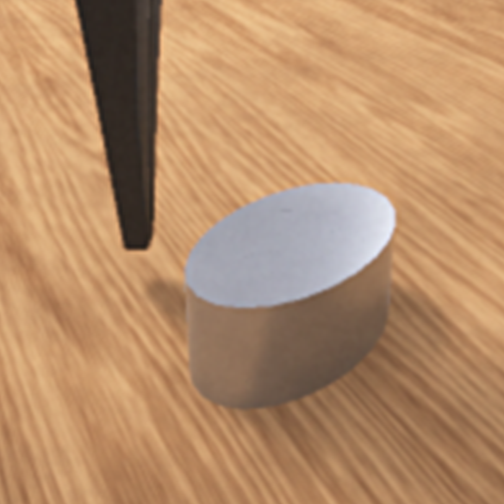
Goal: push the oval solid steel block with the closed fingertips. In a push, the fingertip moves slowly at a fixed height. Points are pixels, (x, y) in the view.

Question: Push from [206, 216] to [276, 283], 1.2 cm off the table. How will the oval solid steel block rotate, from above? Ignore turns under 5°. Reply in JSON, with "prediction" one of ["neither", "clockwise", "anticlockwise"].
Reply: {"prediction": "neither"}
